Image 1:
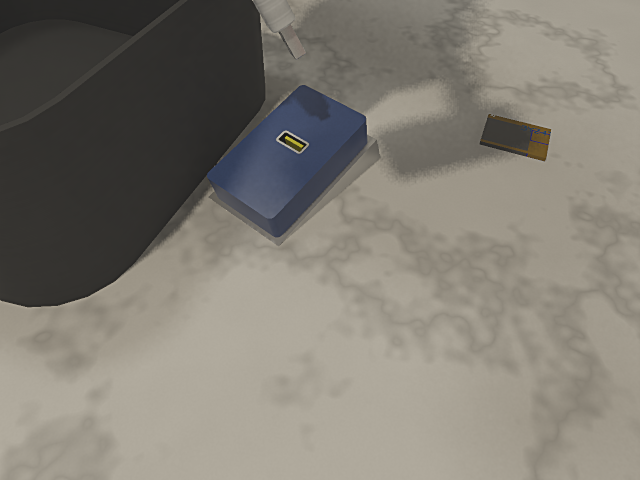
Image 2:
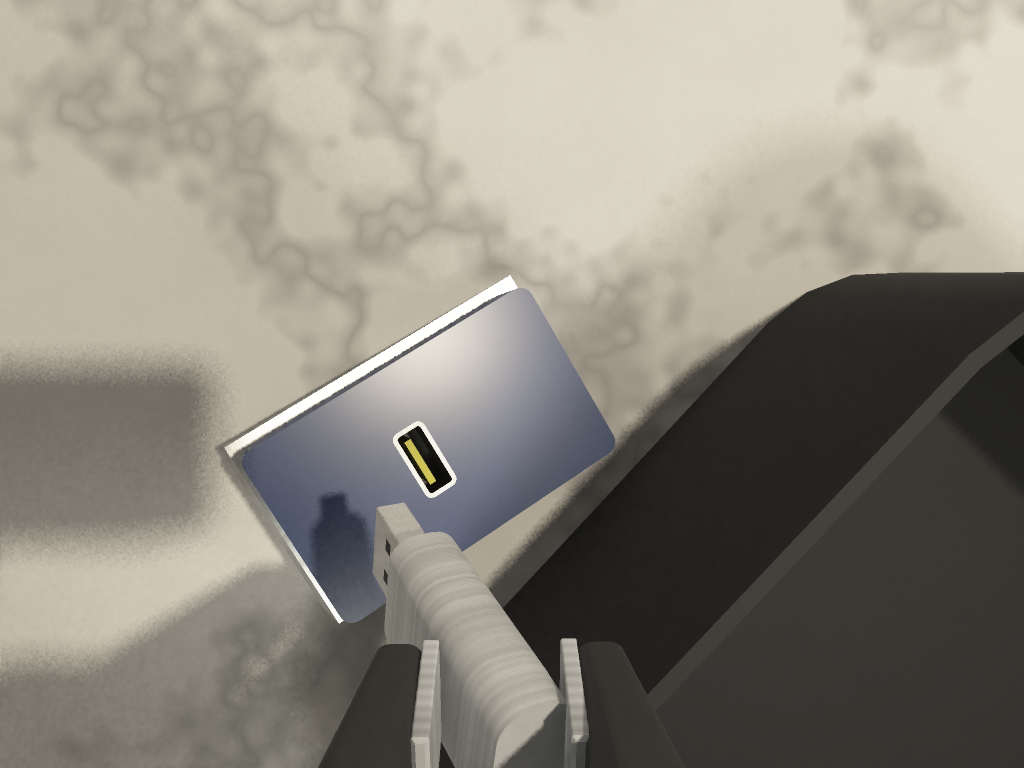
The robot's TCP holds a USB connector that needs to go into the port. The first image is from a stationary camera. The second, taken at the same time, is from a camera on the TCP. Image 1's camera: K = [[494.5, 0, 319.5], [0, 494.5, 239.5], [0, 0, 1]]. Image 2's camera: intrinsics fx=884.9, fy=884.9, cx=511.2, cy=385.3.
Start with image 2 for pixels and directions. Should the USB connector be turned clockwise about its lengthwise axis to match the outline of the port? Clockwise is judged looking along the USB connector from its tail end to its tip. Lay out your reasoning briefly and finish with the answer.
Across its tip, its midline runs from (373, 540) to (402, 535)
Matched to the port, that would run from (375, 546) to (401, 529)
So it's rolled about 29° clockwise
Final answer: no
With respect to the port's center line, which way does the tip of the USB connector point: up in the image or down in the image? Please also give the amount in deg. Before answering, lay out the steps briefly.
Tip at (388, 537)
30 mm back along its center line: (472, 674)
If it were straight, that would be at (417, 584)
The difference has a component of 103.9 px down in the image
At about 8.34 px/mm, that's 103.9 / 8.34 = 12.5 mm
Its tail end leans asin(12.5 / 30) = 25° that way, so its tip points up in the image
Final answer: 25° up
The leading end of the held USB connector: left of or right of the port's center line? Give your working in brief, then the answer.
Tip at (388, 537), port at (424, 459)
Gap along the axis ≈ 36.2 mm
Pushed straight in, it lands at (366, 503)
Its miss has a component of 58.3 px left
Scale that way ≈ 5.27 px/mm
Offset = 58.3 / 5.27 = 11.1 mm
Final answer: left
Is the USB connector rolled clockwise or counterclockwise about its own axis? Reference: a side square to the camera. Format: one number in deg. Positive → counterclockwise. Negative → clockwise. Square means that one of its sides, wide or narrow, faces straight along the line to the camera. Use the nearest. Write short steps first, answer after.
Across its tip, its midline runs from (373, 540) to (402, 535)
Square to the camera, that would run from (375, 545) to (401, 529)
So it's rolled about 28° clockwise
Final answer: -28
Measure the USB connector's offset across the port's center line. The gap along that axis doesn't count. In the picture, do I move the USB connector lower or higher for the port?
Move it higher in the picture.
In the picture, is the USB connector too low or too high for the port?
It's too low in the picture.
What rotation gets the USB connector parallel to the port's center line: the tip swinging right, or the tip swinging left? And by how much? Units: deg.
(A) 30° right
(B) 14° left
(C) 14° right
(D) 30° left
C
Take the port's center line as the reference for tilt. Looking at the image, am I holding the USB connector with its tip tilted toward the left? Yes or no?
Yes
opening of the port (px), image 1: (292, 142)
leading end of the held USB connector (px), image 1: (298, 53)
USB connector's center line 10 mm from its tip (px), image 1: (284, 28)
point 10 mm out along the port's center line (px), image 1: (288, 125)
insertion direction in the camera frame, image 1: [0.12, 0.49, 0.87]
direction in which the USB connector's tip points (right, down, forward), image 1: [0.46, 0.68, 0.57]
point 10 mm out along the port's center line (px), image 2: (433, 464)
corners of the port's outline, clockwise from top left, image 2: (396, 439), (419, 424), (453, 479), (430, 494)
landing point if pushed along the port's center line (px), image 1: (310, 120)
